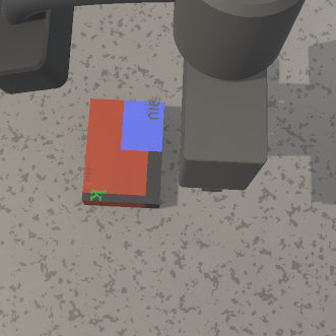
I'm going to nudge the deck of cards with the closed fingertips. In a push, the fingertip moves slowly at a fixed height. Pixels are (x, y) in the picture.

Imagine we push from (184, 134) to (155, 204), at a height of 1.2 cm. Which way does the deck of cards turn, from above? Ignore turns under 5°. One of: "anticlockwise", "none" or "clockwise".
clockwise
